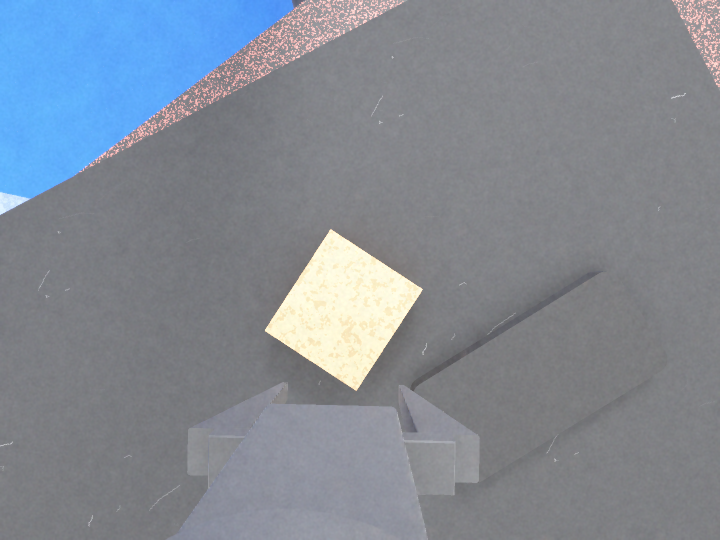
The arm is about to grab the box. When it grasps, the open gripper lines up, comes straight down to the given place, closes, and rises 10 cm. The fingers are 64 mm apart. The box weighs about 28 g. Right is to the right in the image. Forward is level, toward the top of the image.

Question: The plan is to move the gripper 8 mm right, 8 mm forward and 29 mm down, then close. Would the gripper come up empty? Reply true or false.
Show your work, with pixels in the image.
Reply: Open fingertips: (310, 360) and (404, 363)
Their height above the table: 9 mm
Way in: a finger hits the box at (307, 358).
Answer: true

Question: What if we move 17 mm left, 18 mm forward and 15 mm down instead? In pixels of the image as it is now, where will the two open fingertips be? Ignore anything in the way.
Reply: (267, 352) and (369, 354)

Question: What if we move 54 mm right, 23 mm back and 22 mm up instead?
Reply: (383, 455) and (511, 459)

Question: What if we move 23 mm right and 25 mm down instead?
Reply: (332, 375) and (428, 377)
